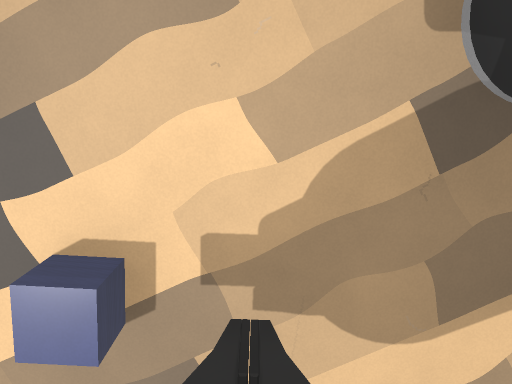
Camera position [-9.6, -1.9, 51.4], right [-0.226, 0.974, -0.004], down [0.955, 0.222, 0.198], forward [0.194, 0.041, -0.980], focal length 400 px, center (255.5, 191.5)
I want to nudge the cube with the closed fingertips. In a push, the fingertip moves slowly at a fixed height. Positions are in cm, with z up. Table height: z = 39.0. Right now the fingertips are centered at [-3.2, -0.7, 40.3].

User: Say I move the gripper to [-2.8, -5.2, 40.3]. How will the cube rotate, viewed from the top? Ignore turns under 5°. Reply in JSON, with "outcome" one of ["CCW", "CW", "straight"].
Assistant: {"outcome": "straight"}

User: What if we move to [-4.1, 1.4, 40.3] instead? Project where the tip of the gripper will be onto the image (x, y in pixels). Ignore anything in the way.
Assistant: [323, 318]
